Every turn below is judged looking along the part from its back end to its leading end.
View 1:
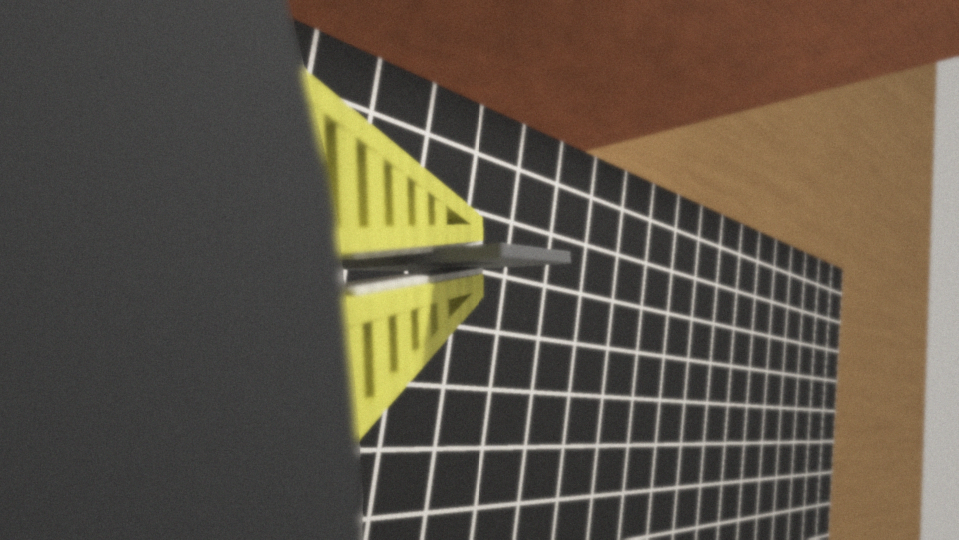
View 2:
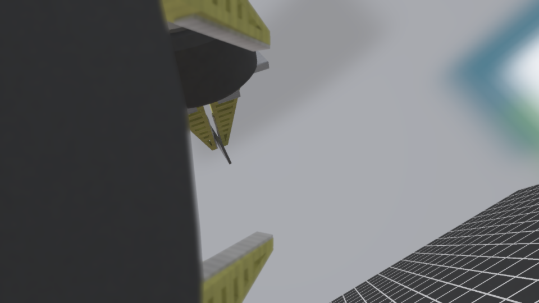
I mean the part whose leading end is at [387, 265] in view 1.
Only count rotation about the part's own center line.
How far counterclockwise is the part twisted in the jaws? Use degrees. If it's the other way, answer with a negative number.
-6

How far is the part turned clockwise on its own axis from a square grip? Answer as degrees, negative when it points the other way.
6

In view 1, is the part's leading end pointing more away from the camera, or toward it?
Away
